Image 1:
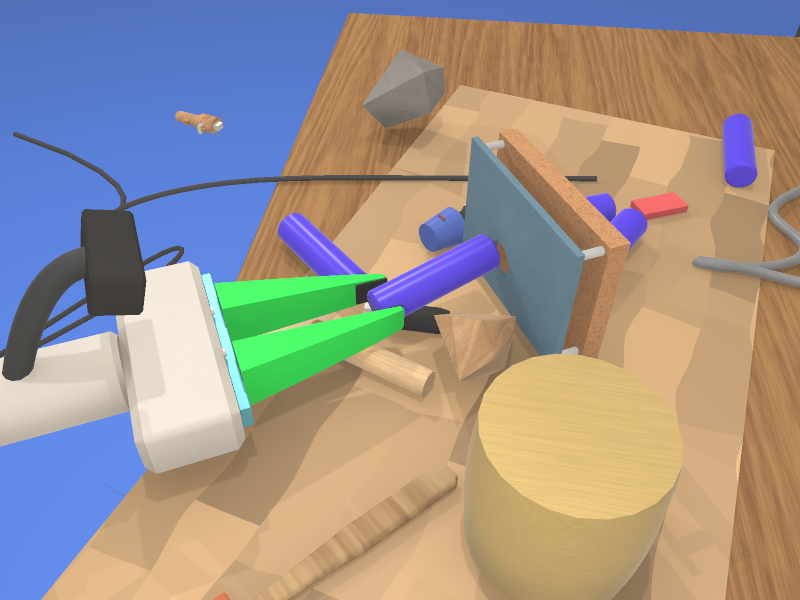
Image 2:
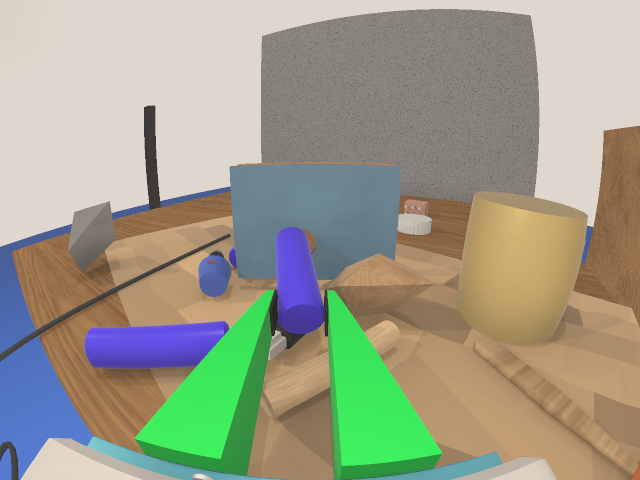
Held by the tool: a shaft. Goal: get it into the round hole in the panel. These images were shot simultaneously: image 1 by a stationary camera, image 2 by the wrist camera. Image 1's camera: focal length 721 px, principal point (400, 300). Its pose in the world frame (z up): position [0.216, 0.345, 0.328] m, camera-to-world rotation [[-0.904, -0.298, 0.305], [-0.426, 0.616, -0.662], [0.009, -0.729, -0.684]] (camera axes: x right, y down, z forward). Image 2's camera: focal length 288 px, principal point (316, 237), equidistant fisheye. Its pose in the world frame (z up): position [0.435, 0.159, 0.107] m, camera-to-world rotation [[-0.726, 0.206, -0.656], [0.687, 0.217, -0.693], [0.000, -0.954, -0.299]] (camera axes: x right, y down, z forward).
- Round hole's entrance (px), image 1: (499, 259)
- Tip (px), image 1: (491, 249)
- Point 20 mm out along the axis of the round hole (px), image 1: (470, 266)
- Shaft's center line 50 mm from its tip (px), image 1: (422, 285)
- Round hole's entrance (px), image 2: (300, 243)
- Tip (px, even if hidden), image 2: (291, 240)
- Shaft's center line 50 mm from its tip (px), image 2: (296, 280)
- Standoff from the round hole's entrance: 3.0 mm
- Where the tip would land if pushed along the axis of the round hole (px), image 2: (291, 239)
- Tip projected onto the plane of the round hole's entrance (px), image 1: (495, 248)
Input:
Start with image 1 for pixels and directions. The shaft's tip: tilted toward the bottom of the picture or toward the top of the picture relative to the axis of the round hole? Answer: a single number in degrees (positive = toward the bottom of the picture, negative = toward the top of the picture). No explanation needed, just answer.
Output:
-12
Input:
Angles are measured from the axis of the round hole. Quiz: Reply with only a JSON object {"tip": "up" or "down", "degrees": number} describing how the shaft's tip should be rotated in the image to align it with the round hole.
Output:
{"tip": "down", "degrees": 12}
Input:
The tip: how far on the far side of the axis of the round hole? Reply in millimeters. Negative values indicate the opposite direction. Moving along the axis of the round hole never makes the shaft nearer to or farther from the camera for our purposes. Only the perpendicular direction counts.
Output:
+2.0
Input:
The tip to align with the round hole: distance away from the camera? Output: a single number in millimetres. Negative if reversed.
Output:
-2.0
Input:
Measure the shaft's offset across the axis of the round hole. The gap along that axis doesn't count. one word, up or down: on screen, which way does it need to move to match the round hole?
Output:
down
